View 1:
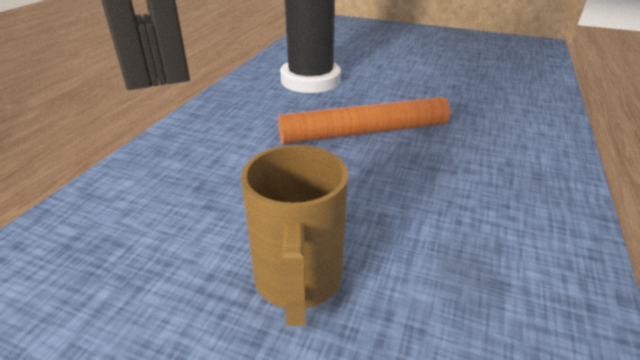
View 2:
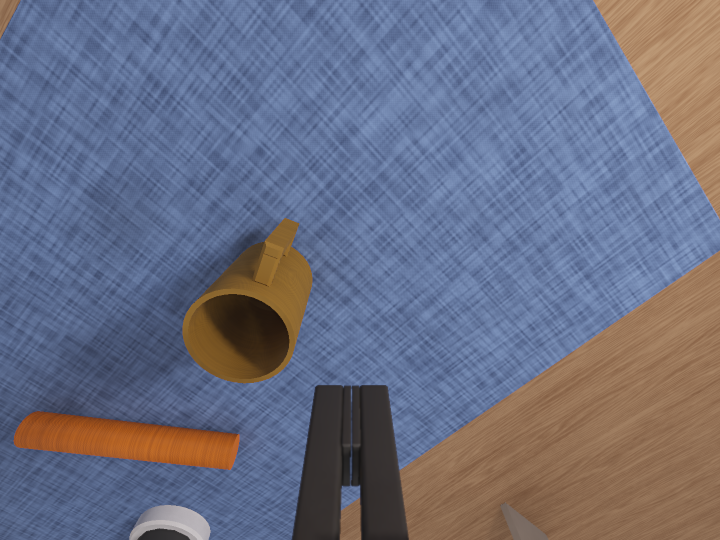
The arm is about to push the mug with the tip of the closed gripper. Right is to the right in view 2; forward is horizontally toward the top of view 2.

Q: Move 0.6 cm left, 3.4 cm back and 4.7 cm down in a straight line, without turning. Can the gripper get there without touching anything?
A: Yes.
